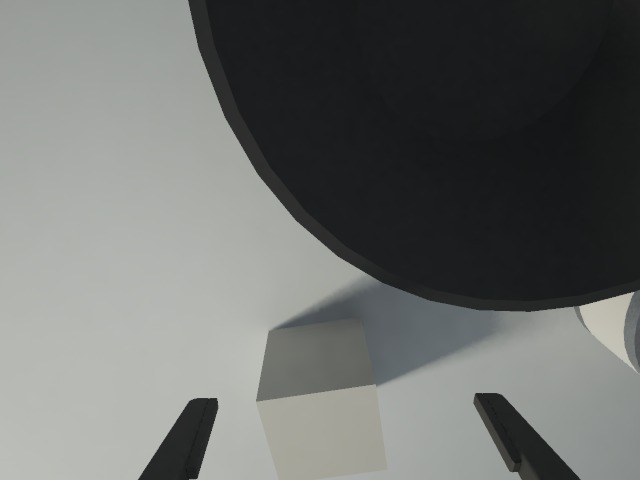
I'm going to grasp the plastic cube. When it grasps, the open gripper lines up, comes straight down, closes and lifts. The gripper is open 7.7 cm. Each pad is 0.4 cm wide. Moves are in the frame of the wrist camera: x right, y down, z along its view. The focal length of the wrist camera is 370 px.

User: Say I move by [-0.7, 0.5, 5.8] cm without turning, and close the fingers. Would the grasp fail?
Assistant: No

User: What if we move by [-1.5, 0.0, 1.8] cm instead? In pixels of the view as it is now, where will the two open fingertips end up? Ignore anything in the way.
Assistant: [190, 379] and [409, 375]

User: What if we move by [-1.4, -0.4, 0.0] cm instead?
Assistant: [172, 390] and [428, 385]
